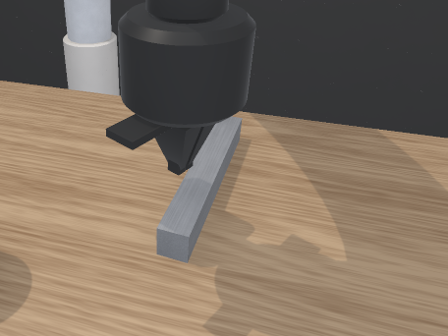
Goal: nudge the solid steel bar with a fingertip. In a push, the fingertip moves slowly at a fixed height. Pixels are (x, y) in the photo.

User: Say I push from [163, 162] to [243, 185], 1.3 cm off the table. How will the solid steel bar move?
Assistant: It slides, and turns clockwise by about 20° (seen from above).
